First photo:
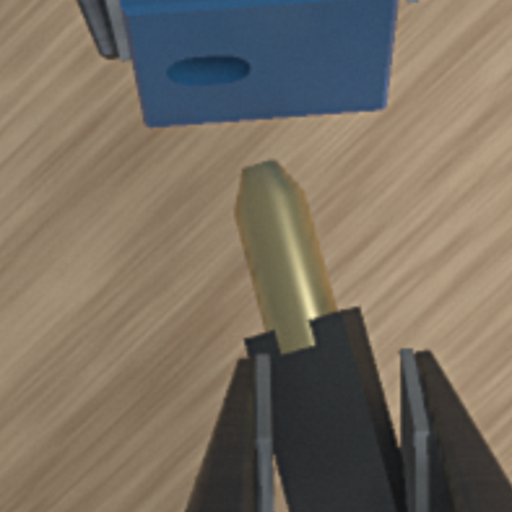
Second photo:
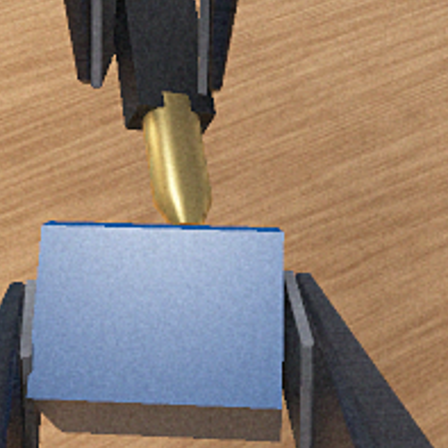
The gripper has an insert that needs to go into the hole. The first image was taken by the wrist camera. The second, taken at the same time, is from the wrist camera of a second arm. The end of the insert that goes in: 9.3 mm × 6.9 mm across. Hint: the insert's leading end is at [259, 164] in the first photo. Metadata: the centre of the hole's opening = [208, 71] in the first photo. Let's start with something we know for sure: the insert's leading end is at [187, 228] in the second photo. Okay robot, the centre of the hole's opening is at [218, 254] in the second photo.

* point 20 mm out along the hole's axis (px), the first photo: [218, 231]
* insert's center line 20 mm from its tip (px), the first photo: [302, 325]
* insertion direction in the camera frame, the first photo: [-0.09, -0.86, 0.50]
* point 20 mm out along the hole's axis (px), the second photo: [222, 116]
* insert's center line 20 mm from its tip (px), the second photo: [170, 119]
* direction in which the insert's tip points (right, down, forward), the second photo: [0.12, 0.73, -0.67]
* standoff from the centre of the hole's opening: 7 mm
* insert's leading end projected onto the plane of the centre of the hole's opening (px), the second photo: [185, 275]
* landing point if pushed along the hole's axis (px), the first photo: [255, 113]
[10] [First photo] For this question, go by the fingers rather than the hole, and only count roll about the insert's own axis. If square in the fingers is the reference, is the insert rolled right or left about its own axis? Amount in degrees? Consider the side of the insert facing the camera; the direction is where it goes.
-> 24° left
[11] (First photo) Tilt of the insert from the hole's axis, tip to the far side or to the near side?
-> near side
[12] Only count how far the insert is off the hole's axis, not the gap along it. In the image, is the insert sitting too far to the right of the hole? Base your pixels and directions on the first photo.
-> Yes
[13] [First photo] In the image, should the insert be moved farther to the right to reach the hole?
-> No
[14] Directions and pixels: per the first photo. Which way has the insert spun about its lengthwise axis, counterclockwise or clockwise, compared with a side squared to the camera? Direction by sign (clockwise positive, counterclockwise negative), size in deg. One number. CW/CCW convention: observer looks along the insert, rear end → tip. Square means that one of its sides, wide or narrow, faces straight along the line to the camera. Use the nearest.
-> -23
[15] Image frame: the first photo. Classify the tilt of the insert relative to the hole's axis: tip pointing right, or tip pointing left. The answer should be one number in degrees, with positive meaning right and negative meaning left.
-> -11
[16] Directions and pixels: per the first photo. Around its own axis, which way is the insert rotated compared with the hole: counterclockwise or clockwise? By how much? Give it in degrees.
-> 26° counterclockwise
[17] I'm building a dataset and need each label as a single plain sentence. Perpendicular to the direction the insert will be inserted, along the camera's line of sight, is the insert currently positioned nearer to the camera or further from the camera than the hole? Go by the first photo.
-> It is positioned further from the camera.
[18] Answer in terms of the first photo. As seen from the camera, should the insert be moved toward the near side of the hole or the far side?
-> near
